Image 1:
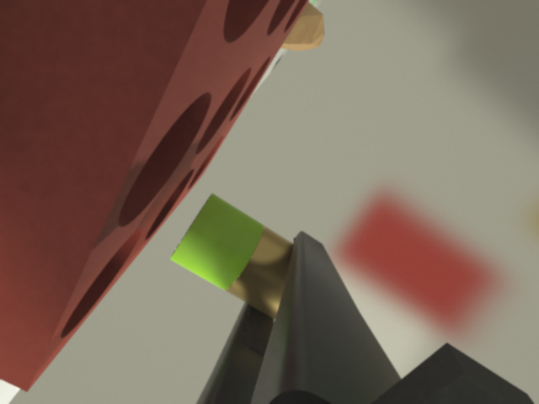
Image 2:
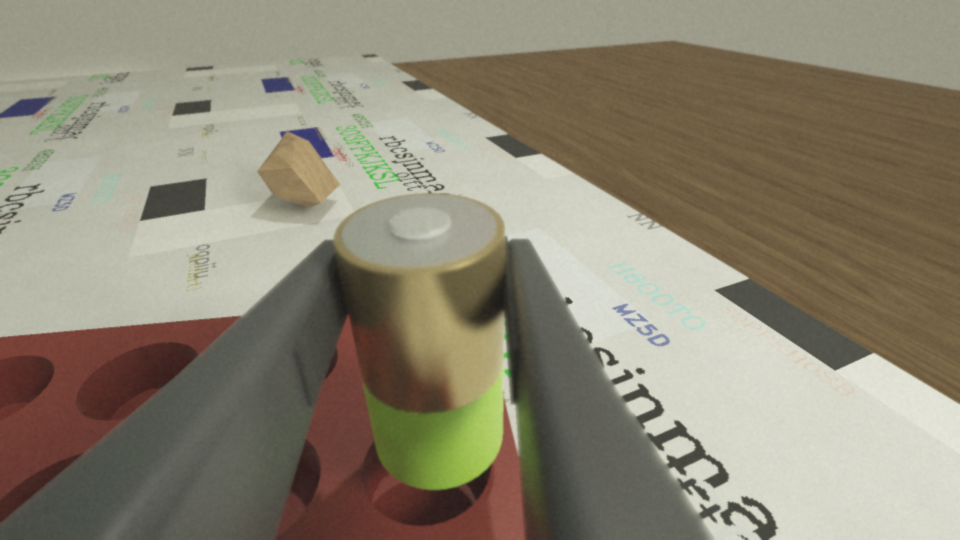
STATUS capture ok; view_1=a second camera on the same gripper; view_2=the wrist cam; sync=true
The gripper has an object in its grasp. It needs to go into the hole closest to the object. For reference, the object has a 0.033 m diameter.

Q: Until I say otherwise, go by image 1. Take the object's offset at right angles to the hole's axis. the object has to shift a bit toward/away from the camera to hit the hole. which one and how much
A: toward, 3 mm
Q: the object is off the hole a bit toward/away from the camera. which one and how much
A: away, 3 mm
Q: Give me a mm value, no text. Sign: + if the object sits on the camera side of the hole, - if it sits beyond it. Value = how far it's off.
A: -3
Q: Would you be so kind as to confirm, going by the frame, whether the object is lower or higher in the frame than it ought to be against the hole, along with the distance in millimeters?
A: Lower, 3 mm
